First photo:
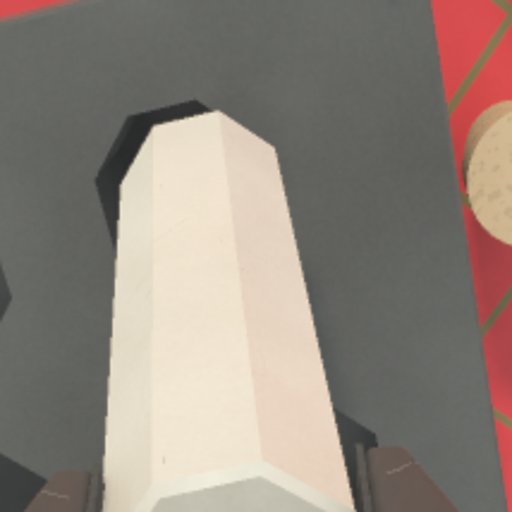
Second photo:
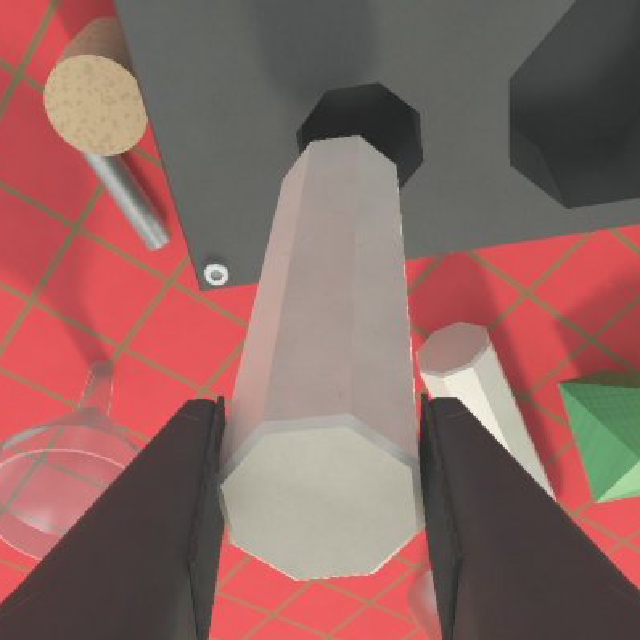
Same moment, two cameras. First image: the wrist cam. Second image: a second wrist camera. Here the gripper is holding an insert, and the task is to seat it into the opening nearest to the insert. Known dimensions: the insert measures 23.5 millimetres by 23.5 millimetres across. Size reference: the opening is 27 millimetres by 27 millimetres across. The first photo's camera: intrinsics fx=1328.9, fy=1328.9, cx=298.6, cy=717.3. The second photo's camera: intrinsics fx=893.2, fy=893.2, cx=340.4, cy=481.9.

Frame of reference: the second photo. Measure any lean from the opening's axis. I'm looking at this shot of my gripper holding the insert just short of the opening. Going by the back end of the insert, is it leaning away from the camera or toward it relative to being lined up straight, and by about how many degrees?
Toward the camera, 9°
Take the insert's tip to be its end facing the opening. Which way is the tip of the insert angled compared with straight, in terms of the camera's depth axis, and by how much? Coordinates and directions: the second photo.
Away from the camera, 9°
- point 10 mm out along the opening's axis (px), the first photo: (178, 207)
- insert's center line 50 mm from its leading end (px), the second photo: (335, 297)
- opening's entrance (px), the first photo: (183, 196)
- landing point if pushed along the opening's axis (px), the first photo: (211, 178)
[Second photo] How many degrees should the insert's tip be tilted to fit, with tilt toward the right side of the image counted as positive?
-3°
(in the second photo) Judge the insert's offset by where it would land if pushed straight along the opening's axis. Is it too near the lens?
No
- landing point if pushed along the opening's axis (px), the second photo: (338, 158)
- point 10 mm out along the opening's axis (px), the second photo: (363, 169)
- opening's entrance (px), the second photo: (360, 148)
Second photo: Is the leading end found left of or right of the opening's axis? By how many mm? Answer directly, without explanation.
left, 5.1 mm
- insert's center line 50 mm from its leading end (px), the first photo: (216, 333)
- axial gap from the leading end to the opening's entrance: 16.1 mm
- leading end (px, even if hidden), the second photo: (342, 194)
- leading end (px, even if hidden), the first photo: (205, 196)
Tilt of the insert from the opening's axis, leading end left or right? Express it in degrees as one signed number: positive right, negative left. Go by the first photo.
-5
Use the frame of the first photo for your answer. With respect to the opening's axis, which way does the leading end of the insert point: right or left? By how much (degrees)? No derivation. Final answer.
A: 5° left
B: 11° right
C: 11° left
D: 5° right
A
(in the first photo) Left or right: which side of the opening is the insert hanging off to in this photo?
right
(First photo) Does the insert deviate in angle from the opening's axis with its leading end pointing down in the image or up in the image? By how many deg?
up, 9°
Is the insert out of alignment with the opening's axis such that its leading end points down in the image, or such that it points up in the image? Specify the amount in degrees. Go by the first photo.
up, 9°
